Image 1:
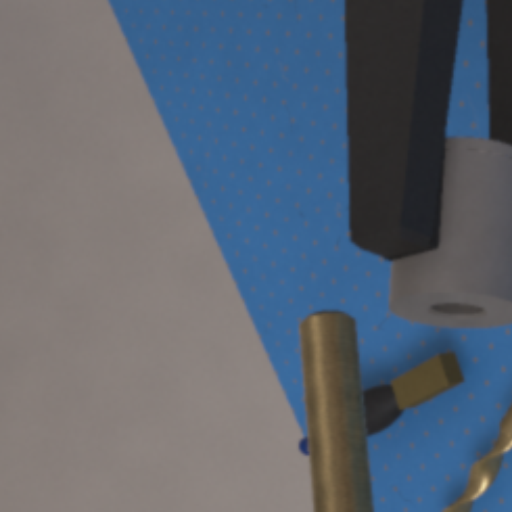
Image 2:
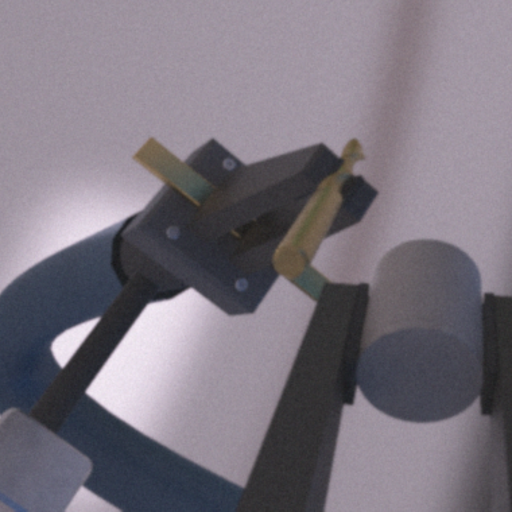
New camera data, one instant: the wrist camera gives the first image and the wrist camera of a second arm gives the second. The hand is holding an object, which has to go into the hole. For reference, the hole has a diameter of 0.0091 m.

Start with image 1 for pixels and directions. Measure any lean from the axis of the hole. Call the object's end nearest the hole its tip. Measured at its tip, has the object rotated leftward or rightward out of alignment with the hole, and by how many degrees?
Leftward, 9°
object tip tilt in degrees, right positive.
-9
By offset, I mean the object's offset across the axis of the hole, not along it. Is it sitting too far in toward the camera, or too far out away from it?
Too far in toward the camera
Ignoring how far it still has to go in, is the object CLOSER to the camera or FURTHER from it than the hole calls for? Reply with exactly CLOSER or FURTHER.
CLOSER
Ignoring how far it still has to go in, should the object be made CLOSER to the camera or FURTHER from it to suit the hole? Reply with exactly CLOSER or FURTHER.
FURTHER
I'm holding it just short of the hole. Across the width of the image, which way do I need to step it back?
To the right.
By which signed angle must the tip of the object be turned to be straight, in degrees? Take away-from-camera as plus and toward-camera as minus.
-8°
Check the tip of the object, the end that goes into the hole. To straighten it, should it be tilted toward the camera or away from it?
Toward the camera
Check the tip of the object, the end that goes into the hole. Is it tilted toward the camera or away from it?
Away from it
